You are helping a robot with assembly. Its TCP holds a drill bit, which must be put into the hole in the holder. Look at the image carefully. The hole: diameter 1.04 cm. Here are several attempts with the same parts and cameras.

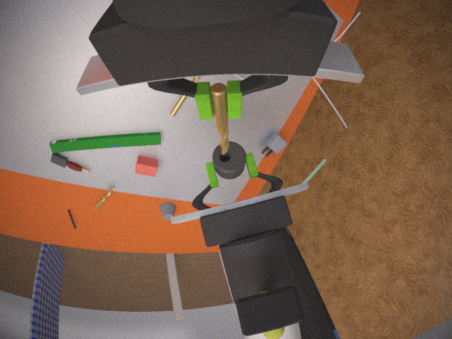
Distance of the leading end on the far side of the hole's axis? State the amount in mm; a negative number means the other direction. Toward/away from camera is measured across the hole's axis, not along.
0

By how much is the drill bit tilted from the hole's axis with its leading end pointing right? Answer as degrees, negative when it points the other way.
0.0

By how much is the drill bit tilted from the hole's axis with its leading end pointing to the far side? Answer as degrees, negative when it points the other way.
0.0
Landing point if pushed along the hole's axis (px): (225, 156)

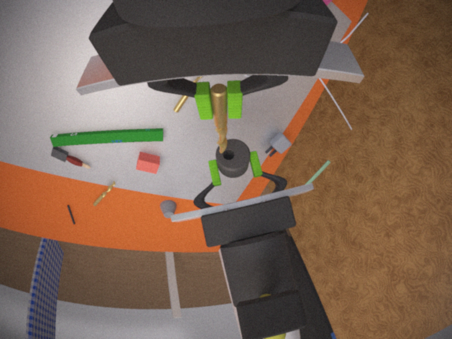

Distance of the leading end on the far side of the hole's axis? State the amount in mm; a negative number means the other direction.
2

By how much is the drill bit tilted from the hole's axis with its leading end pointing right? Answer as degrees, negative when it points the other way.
-1.5

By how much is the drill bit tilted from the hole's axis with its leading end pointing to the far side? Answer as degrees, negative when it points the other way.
1.6
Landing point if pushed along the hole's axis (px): (222, 152)

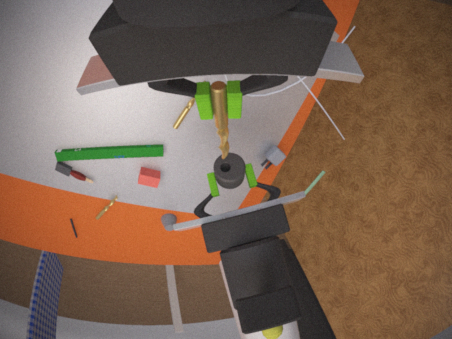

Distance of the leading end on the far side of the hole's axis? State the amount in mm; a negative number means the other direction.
0

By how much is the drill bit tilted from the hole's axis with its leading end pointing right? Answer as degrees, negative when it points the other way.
0.0

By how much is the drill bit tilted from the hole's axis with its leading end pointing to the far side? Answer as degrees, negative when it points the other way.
0.0
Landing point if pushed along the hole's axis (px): (225, 167)

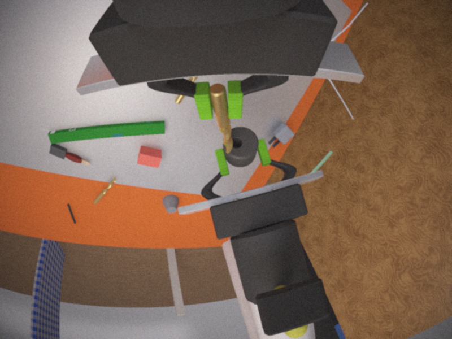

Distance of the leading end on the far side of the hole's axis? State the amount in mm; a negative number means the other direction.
-6

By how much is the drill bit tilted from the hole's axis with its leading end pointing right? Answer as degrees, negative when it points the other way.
3.1

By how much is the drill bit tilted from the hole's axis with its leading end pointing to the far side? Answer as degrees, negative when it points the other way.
0.1
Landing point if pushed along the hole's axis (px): (228, 148)

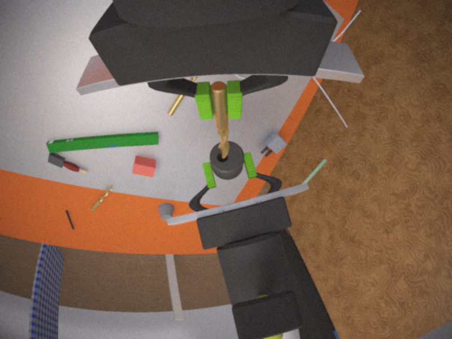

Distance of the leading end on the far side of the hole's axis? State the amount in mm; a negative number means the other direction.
-2

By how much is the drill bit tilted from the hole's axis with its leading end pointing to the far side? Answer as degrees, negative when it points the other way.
-3.3
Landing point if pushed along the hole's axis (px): (224, 158)

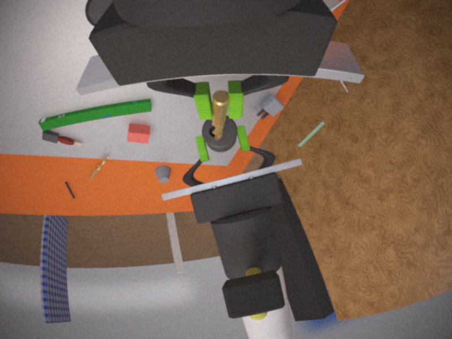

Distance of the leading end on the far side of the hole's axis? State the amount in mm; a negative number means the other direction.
-5

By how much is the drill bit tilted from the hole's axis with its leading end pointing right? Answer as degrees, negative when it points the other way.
-5.2
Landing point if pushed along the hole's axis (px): (217, 135)

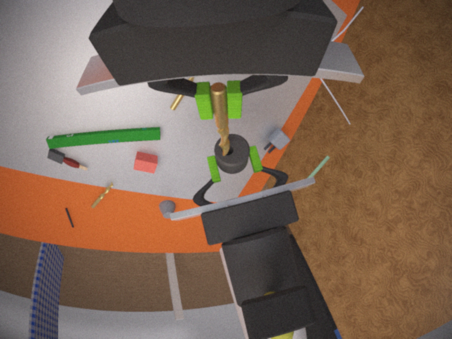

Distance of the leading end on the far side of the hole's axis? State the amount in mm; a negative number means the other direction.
-3

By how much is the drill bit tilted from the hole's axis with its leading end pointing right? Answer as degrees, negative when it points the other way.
0.4

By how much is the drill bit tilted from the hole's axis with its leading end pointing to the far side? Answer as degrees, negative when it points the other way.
-1.0
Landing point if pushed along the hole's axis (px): (225, 153)
